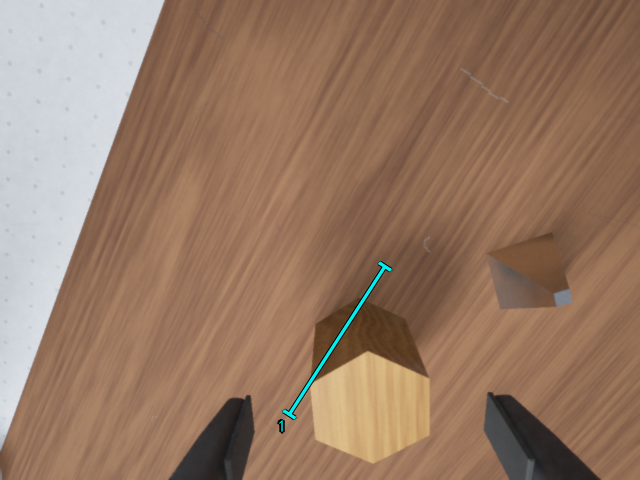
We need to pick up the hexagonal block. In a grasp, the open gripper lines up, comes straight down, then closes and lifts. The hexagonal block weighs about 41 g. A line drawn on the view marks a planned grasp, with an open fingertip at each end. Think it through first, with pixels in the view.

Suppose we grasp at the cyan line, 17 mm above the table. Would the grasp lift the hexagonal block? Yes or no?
Open fingertips: (289, 414) and (384, 266)
Way in: clear.
The fingers overlap it by 27 mm from their tips.
Width at the pads: 42 mm
Once gripped, the pads press on it head-on.
Weight: about 41 g
Center of mass: (365, 372), 16 mm horizontally from the middle of where it's gripped
The pads can hold that.
Answer: Yes
